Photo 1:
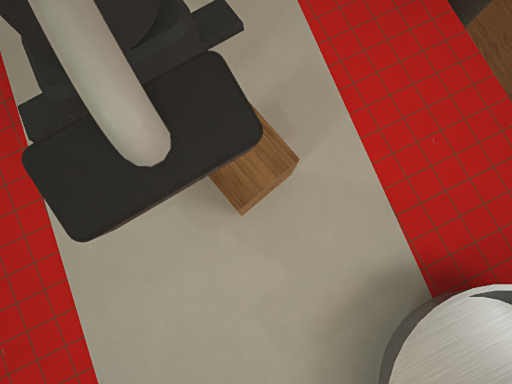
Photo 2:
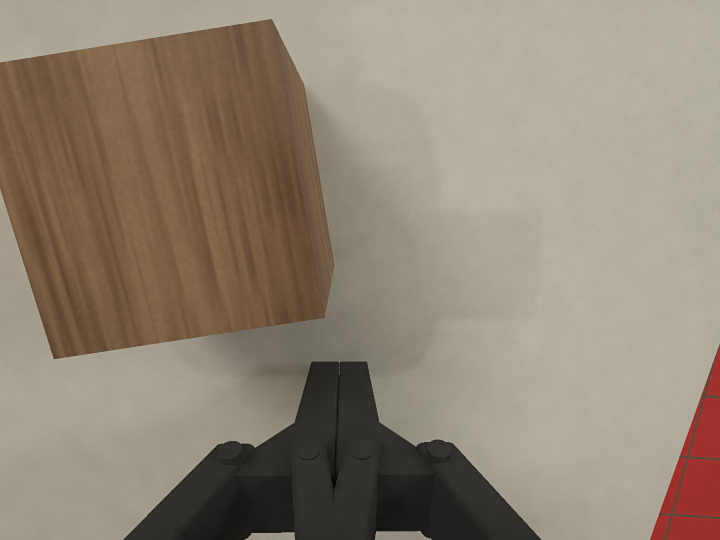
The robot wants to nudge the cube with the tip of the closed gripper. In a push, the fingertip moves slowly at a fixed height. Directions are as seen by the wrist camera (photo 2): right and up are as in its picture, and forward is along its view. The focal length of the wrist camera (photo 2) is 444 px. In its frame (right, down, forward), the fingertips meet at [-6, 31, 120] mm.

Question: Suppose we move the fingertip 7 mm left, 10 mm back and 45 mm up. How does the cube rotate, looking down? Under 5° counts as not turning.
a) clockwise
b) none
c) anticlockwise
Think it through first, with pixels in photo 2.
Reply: The push goes from [339, 386] to [311, 213].
In photo 2, it goes mostly up.
The center of mass is at [202, 195]. Projected to the push's height, it's at [221, 193].
The push's line passes right of the center of mass.
Pushing up, right of the center of mass, turns it counterclockwise.
Answer: c
